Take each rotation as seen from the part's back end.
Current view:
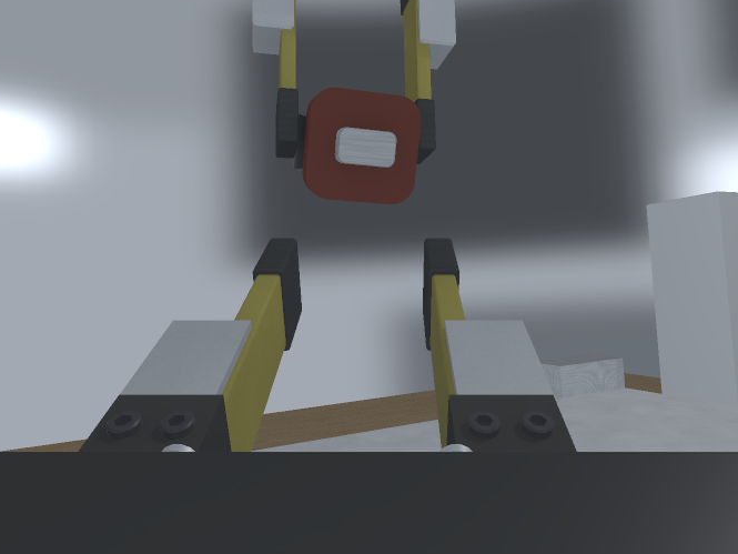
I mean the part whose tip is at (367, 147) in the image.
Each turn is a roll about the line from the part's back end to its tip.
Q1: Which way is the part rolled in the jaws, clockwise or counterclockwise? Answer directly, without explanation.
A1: Counterclockwise
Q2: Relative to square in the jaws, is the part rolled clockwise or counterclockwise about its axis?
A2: Counterclockwise
